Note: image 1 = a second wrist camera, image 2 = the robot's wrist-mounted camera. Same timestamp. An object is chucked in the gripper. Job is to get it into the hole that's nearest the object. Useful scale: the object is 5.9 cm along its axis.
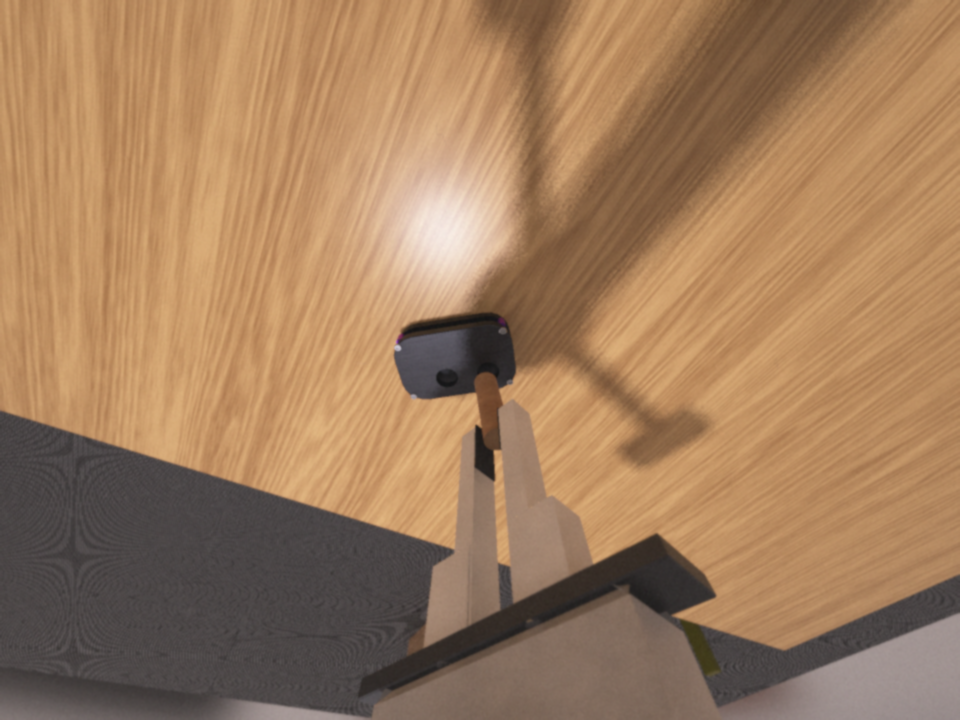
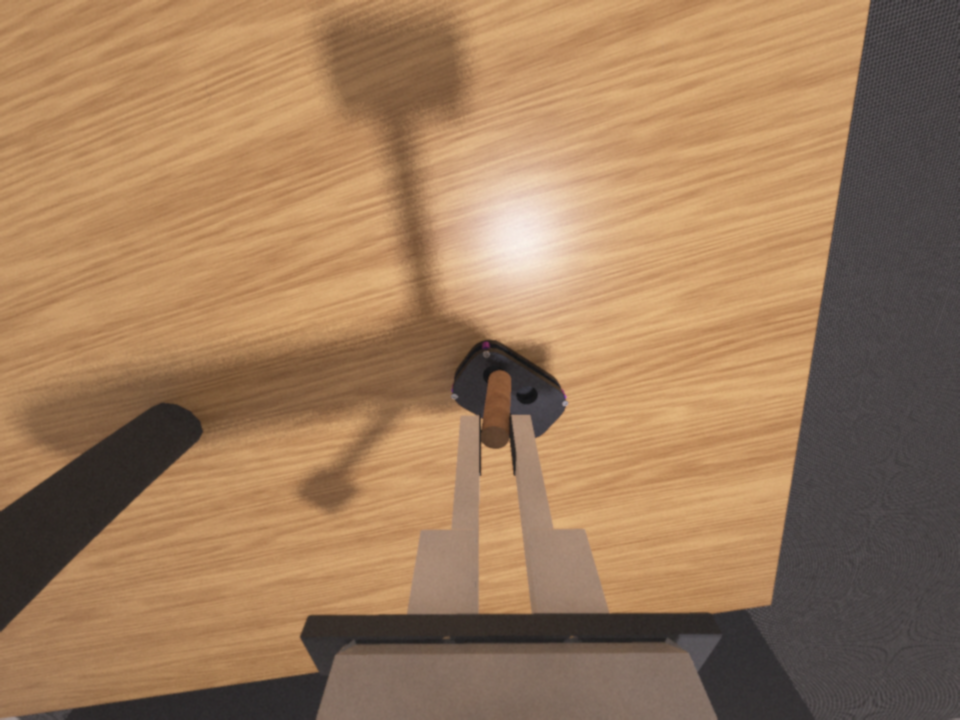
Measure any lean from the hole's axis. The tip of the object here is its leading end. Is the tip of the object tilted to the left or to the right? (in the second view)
The tip is tilted to the right.
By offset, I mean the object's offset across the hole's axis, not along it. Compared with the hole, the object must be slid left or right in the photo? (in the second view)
Left
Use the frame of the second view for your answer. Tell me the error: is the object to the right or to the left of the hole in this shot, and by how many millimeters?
To the right, 3.8 millimeters
